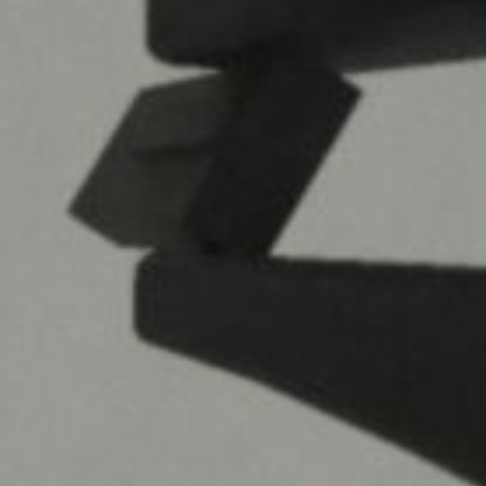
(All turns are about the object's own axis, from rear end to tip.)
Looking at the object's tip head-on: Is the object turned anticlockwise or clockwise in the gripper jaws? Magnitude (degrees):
anticlockwise, 29.1°
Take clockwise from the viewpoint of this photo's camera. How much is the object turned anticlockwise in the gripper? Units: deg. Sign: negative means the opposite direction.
-29.1
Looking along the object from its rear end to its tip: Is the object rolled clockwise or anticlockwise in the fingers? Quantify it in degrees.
clockwise, 29.1°
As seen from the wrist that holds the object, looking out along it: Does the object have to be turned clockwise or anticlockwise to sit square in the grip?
anticlockwise
